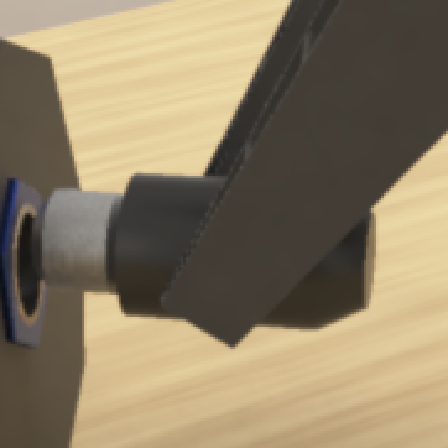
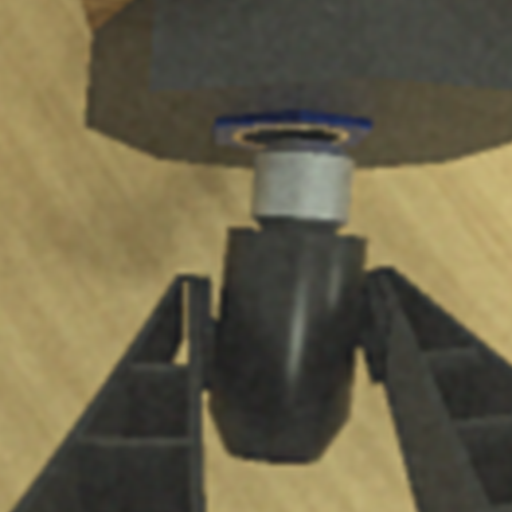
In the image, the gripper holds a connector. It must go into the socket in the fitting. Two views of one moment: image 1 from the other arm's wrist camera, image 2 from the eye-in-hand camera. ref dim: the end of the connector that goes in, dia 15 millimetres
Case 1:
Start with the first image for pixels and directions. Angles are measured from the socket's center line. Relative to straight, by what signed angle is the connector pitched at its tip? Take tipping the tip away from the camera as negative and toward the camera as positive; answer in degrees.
-2°
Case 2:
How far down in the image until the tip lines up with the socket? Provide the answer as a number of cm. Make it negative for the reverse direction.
+0.39
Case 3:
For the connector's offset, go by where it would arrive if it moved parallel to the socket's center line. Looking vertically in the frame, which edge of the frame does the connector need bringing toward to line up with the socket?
The bottom edge
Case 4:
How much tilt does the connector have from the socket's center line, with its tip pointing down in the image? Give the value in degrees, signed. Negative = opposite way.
-5
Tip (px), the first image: (41, 238)
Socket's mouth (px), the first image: (29, 264)
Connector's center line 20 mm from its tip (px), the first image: (172, 247)
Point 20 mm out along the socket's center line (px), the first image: (161, 262)
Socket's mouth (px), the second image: (290, 137)
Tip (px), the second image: (306, 144)
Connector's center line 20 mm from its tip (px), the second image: (293, 272)
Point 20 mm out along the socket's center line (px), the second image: (288, 262)
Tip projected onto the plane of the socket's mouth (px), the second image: (306, 133)
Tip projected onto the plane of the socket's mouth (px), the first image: (29, 238)
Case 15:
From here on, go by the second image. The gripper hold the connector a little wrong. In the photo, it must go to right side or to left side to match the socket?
Left side
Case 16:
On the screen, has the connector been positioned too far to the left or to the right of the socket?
It has been positioned too far to the right.
